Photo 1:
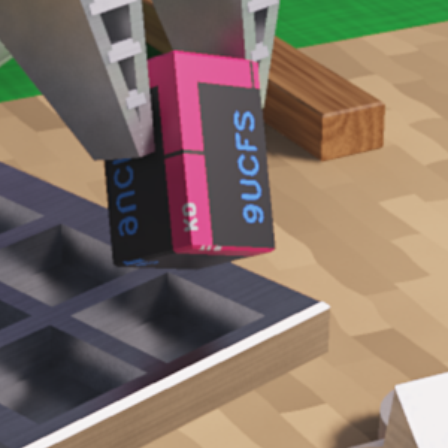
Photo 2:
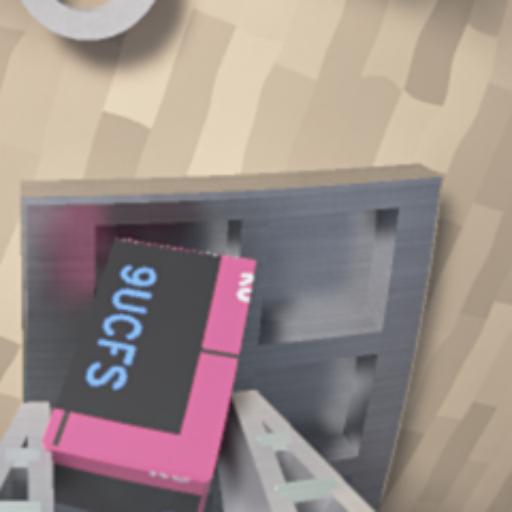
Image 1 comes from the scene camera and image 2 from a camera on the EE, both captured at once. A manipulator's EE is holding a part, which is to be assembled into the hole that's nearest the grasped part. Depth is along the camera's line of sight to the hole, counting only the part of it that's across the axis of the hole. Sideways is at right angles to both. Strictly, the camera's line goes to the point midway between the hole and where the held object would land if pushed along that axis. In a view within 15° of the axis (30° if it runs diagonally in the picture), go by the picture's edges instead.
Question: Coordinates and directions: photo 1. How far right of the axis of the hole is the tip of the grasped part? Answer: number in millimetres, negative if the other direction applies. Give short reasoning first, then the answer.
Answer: Leading end at (194, 259), hole at (167, 315)
Gap along the axis ≈ 14.4 mm
Pushed straight in, it lands at (194, 327)
Its miss has a component of 26.5 px right
Scale that way ≈ 5.23 px/mm
Offset = 26.5 / 5.23 = 5.1 mm
Final answer: 5.1

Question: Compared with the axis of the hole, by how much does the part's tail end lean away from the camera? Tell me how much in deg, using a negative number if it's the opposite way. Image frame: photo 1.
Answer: 34

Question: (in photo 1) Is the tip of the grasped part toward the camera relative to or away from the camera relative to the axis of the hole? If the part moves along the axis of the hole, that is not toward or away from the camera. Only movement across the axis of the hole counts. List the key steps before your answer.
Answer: Photo 1: leading end at (194, 259), hole at (167, 315)
Photo 2: leading end at (182, 289), hole at (166, 290)
Let g be the gap along the axis, d the offset away from photo 1's camera, and s the offset to the right in photo 1
s ≈ 5.1 mm
In photo 1 it looks 10.5 mm out along the axis: 0.88 g + 0.47 d = 10.5
In photo 2 it looks 2.3 mm across the axis (right is positive): -0.92 d - 0.39 s = 2.3
Solving: g = 14.4 mm, d = -4.7 mm
Final answer: Toward

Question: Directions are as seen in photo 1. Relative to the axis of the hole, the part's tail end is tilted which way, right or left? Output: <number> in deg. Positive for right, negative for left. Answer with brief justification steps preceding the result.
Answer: Leading end at (194, 259)
30 mm back along its center line: (179, 102)
If it were straight, that would be at (195, 111)
The difference has a component of 15.2 px left
At about 5.41 px/mm, that's 15.2 / 5.41 = 2.8 mm
Its tail end leans asin(2.8 / 30) = 5° that way, so its leading end points right
Final answer: -5

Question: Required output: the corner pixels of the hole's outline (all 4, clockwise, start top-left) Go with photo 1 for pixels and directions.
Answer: (70, 315), (168, 271), (265, 315), (167, 363)

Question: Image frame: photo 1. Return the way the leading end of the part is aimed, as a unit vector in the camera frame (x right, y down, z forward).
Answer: [0.09, 0.99, -0.11]

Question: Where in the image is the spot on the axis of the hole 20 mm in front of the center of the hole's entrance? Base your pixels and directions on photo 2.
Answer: (187, 342)

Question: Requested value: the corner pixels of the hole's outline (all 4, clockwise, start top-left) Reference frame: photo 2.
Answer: (95, 225), (242, 219), (231, 347), (92, 355)

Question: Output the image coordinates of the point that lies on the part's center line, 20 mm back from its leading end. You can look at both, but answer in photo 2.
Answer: (153, 394)

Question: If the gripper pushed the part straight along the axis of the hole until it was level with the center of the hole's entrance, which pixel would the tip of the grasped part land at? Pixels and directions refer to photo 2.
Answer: (167, 255)
